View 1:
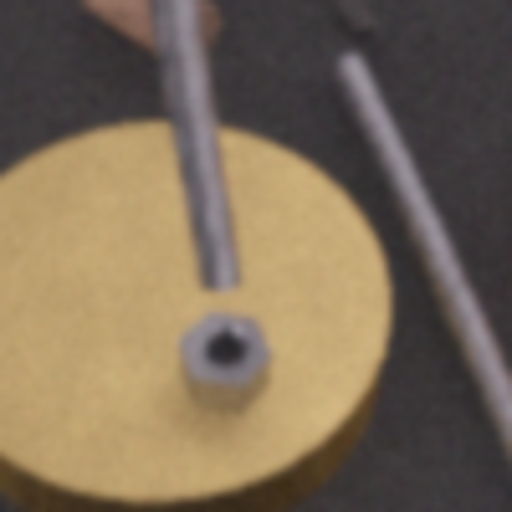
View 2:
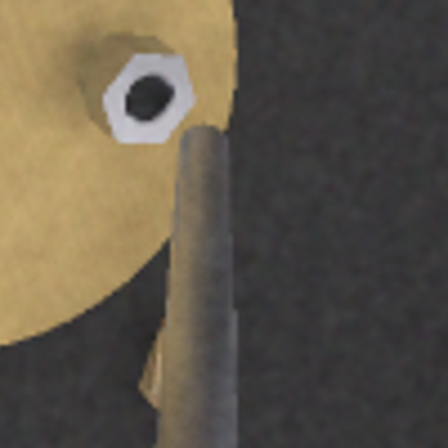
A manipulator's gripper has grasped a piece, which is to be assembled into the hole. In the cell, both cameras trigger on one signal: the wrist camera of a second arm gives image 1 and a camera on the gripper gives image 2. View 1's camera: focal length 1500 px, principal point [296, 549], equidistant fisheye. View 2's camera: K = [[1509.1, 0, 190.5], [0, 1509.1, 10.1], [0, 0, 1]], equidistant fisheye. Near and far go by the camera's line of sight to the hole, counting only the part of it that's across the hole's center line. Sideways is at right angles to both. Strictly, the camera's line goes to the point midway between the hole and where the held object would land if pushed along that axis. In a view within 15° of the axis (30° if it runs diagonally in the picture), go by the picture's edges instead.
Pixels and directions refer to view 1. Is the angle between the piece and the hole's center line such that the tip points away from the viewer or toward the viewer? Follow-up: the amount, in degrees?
toward, 29°
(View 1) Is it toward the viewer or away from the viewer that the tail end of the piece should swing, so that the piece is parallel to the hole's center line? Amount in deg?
toward, 29°
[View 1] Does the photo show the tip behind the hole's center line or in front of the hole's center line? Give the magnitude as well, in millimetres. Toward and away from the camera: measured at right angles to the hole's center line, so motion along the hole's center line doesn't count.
0 mm
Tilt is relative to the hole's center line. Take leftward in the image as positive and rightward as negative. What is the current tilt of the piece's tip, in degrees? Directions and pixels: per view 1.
-9°
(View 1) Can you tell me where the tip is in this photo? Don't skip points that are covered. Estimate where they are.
[221, 283]
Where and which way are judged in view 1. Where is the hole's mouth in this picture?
[225, 347]
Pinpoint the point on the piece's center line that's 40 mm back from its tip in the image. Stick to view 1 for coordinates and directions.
[182, 58]
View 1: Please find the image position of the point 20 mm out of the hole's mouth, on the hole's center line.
[225, 281]
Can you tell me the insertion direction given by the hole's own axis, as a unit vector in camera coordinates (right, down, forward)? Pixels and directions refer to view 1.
[-0.04, 0.44, 0.90]
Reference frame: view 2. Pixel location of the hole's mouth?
[149, 99]
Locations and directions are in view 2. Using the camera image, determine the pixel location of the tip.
[203, 148]
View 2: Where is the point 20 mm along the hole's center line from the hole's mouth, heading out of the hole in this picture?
[211, 147]
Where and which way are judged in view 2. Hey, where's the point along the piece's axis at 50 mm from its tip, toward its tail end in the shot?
[200, 280]
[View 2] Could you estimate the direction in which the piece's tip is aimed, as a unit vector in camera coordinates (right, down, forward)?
[0.02, -0.22, 0.98]
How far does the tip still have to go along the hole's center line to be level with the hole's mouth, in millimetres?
19 mm
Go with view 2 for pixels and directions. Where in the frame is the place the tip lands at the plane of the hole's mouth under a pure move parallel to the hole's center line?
[145, 102]
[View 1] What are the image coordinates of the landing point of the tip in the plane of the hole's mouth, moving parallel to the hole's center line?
[221, 345]
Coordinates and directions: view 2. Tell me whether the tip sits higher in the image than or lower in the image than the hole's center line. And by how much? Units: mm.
lower, 1 mm
